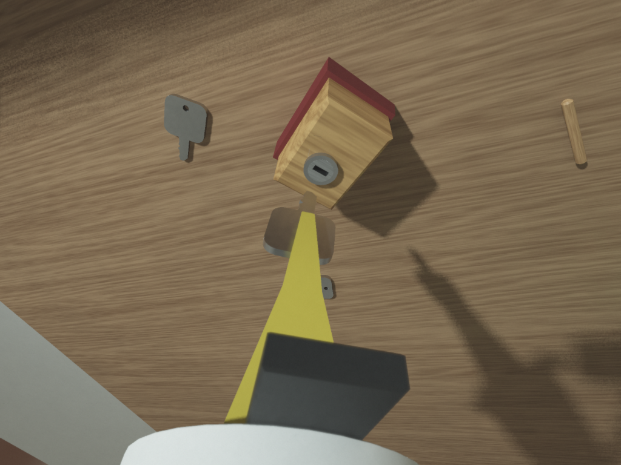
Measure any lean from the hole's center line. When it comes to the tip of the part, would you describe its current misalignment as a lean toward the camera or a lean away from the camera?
Away

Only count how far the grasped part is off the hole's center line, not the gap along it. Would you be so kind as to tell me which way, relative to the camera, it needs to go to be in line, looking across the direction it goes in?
Away from the camera

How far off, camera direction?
3 mm too close to the camera.

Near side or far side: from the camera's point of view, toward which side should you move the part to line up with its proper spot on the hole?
Far side

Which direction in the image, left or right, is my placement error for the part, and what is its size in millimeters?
Left, 5 mm

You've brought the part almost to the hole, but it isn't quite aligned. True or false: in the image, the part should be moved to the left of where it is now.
False

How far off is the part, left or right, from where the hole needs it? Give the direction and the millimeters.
5 mm left

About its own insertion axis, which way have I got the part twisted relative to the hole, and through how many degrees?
Counterclockwise, through 19.2 degrees.
